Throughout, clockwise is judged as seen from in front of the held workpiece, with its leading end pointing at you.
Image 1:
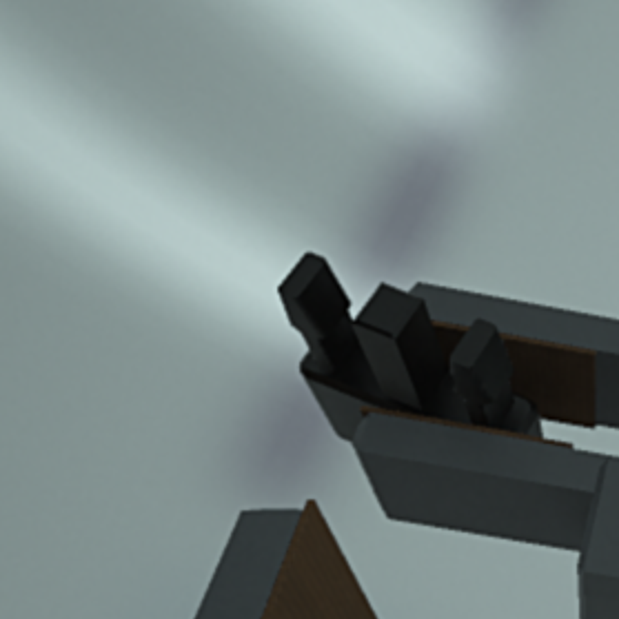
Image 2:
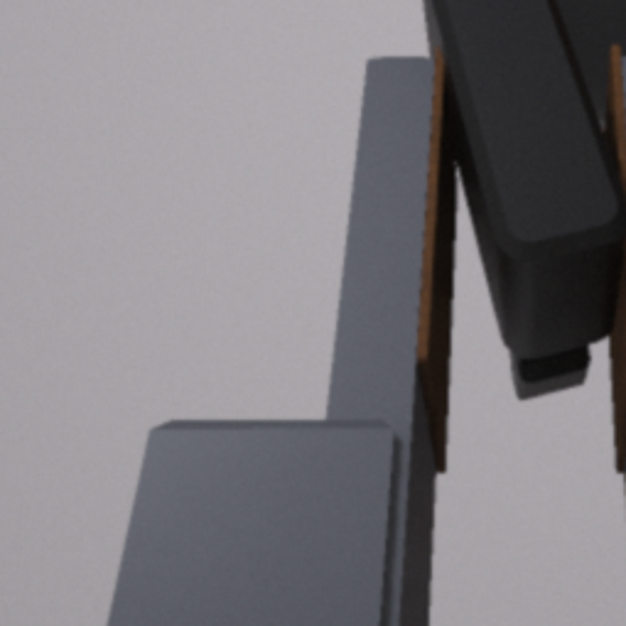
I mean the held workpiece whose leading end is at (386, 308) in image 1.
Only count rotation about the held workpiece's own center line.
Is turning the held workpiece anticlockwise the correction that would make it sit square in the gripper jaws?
yes
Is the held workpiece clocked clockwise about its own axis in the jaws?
yes
